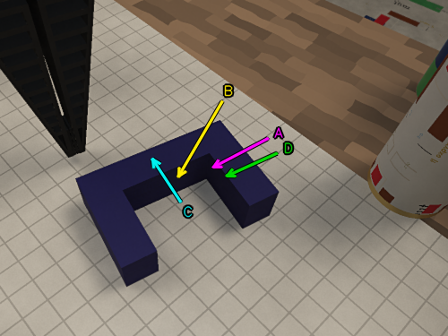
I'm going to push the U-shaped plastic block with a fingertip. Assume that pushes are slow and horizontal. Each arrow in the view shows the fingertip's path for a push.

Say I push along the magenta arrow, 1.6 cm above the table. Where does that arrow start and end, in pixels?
From [267, 138] to [213, 167]

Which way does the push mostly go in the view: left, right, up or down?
left

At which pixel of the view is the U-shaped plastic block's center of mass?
[171, 189]

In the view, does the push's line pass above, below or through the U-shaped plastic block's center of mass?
Through it

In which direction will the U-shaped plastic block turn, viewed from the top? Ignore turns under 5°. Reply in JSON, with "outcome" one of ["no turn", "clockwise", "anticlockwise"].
{"outcome": "no turn"}
